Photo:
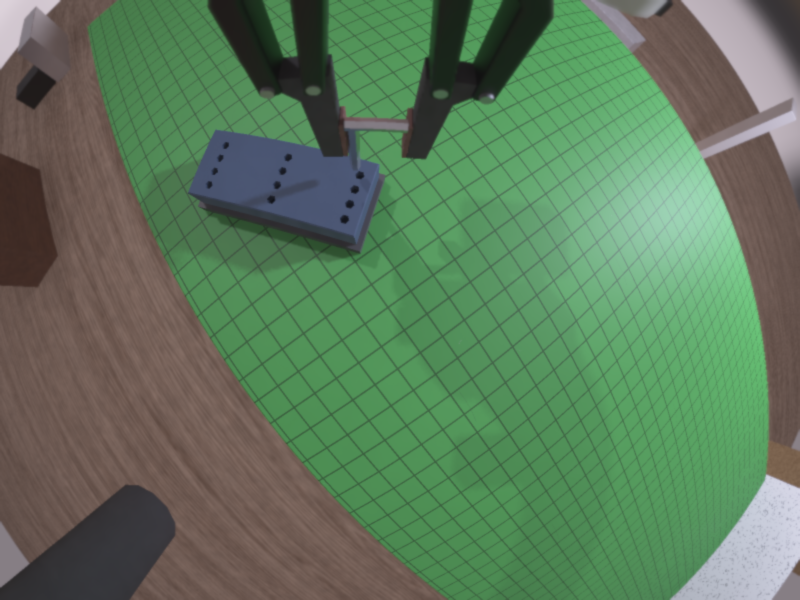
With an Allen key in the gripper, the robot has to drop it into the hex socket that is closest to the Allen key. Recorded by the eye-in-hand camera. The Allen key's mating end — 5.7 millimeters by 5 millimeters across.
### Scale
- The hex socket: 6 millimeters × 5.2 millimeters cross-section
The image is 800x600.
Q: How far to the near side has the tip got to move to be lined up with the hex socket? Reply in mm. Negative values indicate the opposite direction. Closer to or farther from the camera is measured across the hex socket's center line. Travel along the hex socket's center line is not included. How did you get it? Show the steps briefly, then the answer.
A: Tip at (355, 166), hex socket at (359, 175)
Gap along the axis ≈ 12.3 mm
Pushed straight in, it lands at (356, 174)
Its miss has a component of 1.3 px to the far side
Scale that way ≈ 1.48 px/mm
Offset = 1.3 / 1.48 = 0.9 mm
Answer: 0.9
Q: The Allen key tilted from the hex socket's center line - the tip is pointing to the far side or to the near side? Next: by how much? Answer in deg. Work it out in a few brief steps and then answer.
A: Tip at (355, 166)
50 mm back along its center line: (352, 135)
If it were straight, that would be at (350, 121)
The difference has a component of 12.8 px to the near side
At about 1.91 px/mm, that's 12.8 / 1.91 = 6.7 mm
Its top leans asin(6.7 / 50) = 8° that way, so its tip points to the far side
Answer: 8 degrees to the far side
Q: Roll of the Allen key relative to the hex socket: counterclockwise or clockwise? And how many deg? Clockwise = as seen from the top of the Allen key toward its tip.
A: Hard to tell from this view: probably between 7 degrees clockwise and 21 degrees counterclockwise. I'd look again from closer, or from another side.
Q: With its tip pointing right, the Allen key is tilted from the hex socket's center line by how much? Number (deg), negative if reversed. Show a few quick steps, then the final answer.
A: Tip at (355, 166)
50 mm back along its center line: (352, 135)
If it were straight, that would be at (350, 121)
The difference has a component of 1.0 px right
At about 2.33 px/mm, that's 1.0 / 2.33 = 0.4 mm
Its top leans asin(0.4 / 50) = 0° that way
Answer: 0
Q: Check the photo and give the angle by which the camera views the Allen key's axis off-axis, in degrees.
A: 16
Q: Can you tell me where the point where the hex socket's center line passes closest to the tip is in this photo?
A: (359, 167)
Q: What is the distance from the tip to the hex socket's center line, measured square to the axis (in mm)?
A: 2.3
